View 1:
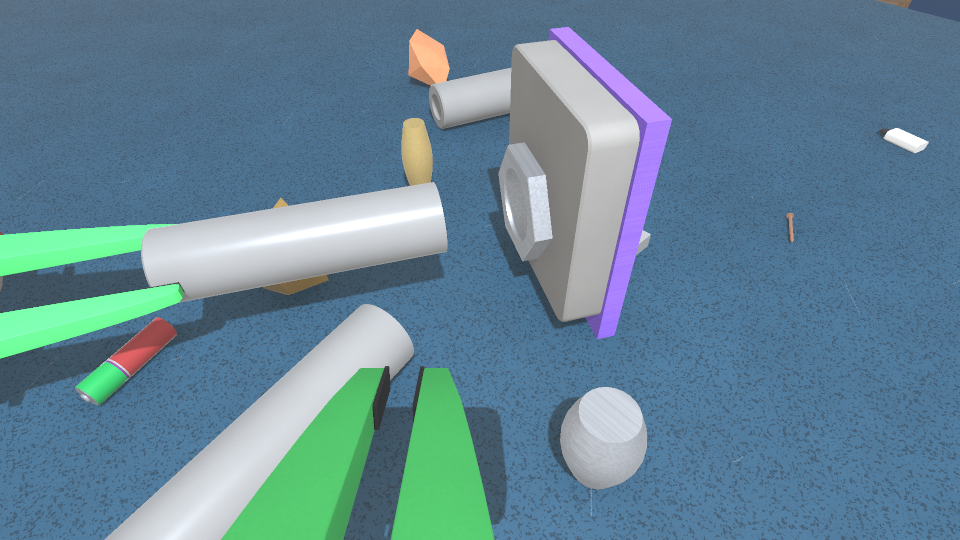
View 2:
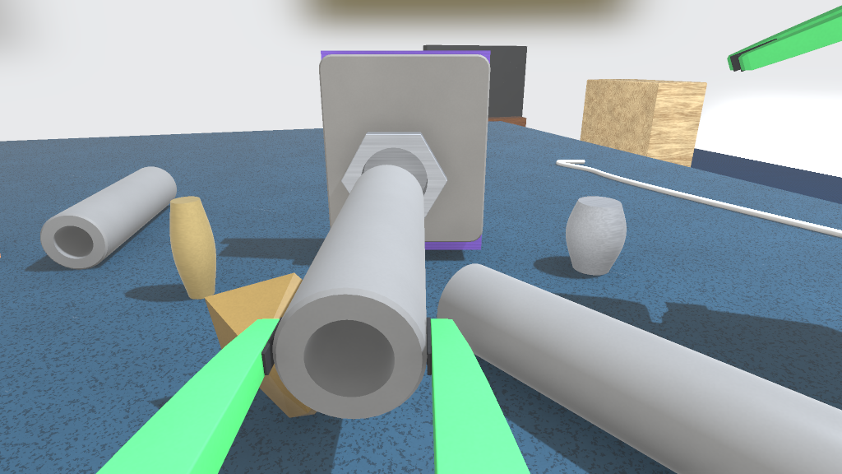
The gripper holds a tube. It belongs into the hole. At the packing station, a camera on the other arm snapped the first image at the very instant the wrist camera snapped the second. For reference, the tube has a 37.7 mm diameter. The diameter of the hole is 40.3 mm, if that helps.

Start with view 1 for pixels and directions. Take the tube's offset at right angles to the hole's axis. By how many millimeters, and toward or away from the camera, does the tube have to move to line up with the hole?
1.0 mm toward the camera.

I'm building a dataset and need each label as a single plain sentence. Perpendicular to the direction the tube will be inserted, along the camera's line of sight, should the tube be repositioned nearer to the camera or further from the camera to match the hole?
It should be repositioned nearer to the camera.

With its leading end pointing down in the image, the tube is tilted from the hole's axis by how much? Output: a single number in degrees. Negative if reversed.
0.0
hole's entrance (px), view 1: (515, 204)
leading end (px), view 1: (439, 217)
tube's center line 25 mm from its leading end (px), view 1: (392, 225)
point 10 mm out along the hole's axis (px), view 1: (497, 208)
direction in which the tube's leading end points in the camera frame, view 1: [0.97, -0.19, 0.18]
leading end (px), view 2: (387, 200)
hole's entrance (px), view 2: (394, 181)
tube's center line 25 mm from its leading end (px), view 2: (384, 215)
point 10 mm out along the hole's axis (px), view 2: (393, 185)
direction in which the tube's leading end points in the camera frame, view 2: [0.00, -0.34, 0.94]
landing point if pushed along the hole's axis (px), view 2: (392, 181)
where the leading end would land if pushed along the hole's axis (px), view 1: (514, 204)

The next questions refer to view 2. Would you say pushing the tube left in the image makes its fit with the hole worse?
Yes
